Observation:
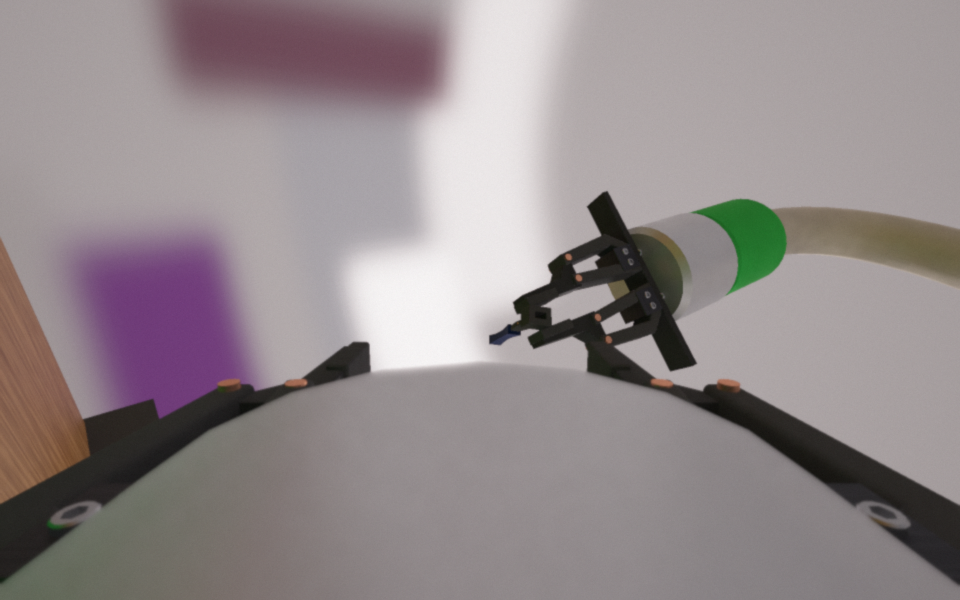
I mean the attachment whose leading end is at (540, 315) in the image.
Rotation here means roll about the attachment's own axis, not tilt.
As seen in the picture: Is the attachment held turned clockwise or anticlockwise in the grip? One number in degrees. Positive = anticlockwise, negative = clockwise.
-26

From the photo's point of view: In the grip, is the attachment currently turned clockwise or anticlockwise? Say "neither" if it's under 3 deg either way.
clockwise

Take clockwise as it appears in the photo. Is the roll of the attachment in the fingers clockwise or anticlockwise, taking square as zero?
clockwise

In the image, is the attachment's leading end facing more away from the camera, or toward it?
toward
